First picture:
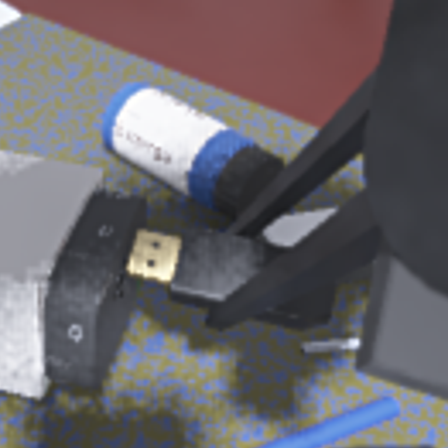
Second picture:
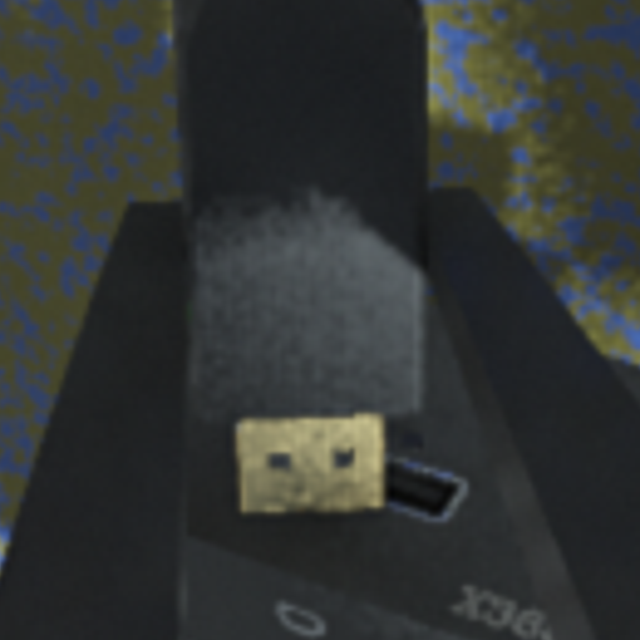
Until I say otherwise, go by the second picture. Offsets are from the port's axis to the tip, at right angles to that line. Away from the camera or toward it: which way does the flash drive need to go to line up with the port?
away

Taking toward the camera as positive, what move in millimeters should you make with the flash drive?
-3.7 mm

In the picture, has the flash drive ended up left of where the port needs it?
Yes

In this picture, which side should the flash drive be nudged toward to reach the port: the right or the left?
It should be nudged toward the right.

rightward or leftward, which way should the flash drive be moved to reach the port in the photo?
rightward

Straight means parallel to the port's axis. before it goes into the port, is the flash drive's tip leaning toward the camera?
yes

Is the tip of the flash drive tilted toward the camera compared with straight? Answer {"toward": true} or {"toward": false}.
{"toward": true}

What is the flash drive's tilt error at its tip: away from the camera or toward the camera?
The tip is off by 3° toward the camera.

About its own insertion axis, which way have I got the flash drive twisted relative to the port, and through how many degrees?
Counterclockwise, through 31 degrees.

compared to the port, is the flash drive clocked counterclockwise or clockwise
counterclockwise
